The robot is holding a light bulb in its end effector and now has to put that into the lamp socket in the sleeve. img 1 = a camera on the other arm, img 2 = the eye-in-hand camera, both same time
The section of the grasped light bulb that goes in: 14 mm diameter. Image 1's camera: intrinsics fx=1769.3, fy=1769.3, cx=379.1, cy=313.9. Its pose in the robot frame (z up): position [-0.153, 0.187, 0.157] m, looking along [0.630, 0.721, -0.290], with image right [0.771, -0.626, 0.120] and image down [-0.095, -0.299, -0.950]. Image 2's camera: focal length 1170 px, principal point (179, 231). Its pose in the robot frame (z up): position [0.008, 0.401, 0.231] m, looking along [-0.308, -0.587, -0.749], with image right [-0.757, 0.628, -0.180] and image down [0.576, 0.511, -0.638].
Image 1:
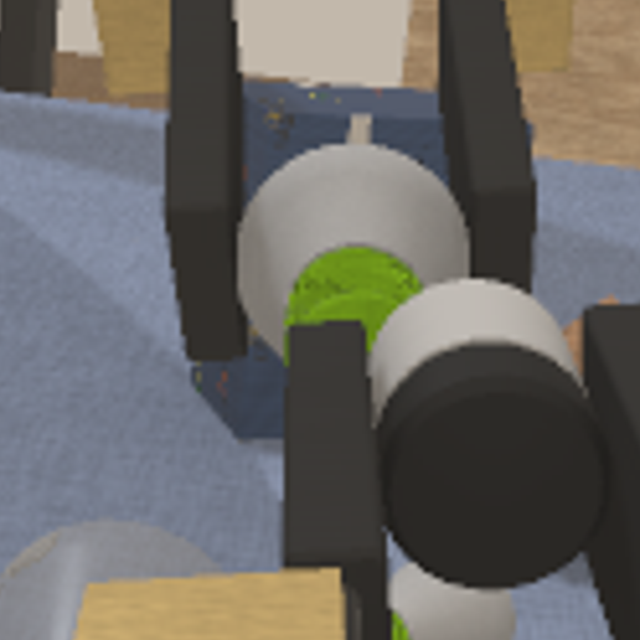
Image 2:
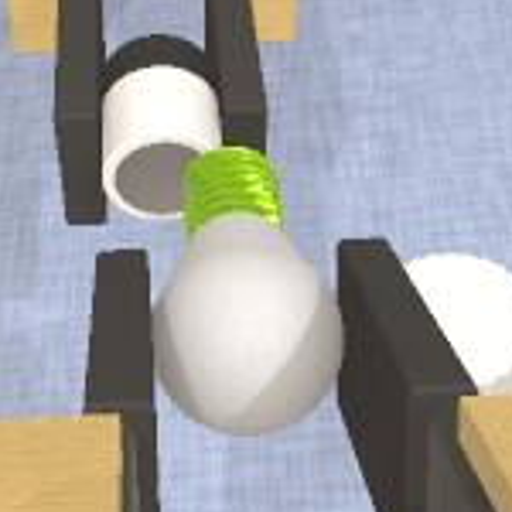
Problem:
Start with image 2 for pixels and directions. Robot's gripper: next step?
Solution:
Shift the light bulb 10 mm left. Then slide it straight in.
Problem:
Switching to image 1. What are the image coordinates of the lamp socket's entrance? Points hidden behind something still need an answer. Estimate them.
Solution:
(468, 374)
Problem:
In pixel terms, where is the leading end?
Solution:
(360, 364)
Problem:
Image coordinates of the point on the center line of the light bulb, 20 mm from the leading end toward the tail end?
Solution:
(355, 291)
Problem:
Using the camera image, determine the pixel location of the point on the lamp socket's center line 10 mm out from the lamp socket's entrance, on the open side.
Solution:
(459, 335)
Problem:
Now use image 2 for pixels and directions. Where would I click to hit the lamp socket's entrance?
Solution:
(163, 179)
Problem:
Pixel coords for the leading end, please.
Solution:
(229, 178)
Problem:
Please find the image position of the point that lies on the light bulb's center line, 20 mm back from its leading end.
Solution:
(240, 282)
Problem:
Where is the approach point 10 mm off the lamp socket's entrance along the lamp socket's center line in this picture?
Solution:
(166, 228)
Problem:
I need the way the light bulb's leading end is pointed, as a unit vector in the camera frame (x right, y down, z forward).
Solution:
[-0.04, -0.73, 0.69]
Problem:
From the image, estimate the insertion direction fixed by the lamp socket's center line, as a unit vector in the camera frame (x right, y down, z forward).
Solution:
[-0.05, -0.73, 0.69]
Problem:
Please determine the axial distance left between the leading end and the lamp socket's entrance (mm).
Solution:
2
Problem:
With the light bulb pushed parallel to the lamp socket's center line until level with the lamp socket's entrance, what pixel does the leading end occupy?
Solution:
(228, 171)
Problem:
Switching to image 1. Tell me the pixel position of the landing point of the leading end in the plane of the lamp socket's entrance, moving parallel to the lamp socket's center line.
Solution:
(361, 370)
